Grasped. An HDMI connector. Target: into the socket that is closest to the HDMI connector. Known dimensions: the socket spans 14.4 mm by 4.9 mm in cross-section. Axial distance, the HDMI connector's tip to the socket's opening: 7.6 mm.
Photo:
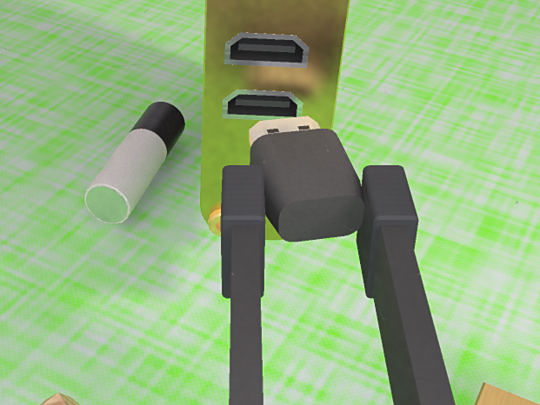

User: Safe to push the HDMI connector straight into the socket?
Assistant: No. Swing the HDMI connector's rear end 11° left, pivoting on its tip. Roll it 3° clockwise, as seen from its rear end. Shift the HDMI connector 3.9 mm left and 0.8 mm toward the camera. Then slide it straight in.
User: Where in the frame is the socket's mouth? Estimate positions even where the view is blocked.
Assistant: (262,105)
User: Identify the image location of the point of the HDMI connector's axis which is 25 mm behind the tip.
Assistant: (314,202)
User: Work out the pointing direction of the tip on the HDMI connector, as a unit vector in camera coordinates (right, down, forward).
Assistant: [-0.19, -0.61, 0.77]
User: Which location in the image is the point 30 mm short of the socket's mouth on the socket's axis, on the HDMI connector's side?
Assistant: (265,191)
